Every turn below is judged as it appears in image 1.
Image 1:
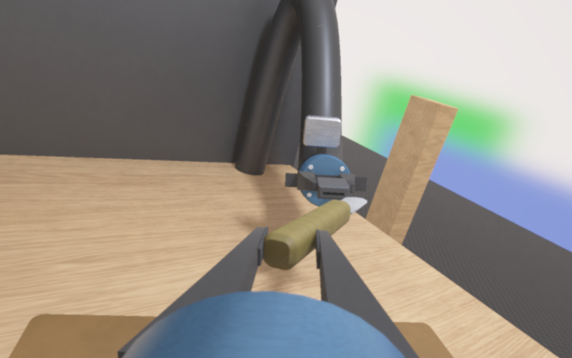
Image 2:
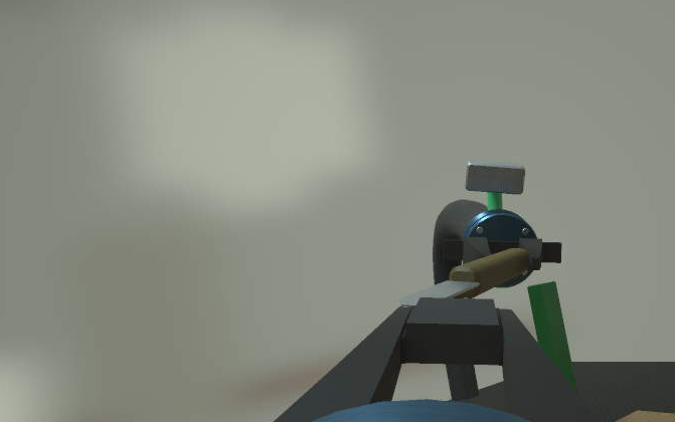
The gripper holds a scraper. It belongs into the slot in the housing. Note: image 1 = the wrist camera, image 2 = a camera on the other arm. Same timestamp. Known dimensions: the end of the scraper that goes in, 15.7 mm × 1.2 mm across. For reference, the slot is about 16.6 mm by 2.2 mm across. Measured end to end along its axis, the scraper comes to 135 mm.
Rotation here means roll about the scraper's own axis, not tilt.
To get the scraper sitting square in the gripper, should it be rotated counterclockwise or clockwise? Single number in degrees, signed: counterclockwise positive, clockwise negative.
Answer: 2
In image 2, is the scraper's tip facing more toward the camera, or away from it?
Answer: Toward
